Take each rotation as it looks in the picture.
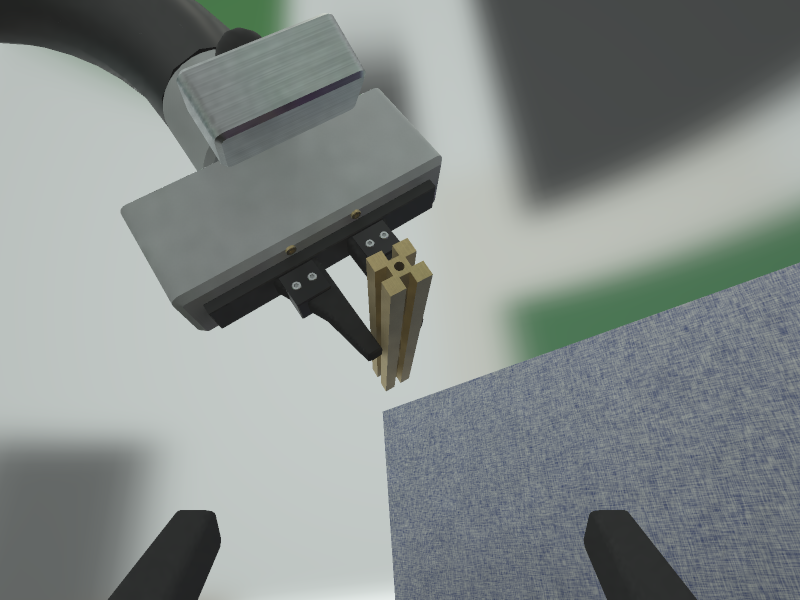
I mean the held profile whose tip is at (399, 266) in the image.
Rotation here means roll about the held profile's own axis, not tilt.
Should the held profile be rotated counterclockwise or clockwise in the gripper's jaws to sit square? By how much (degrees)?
counterclockwise, 4 degrees
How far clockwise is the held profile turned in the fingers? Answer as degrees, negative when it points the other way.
4
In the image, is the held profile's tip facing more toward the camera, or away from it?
toward
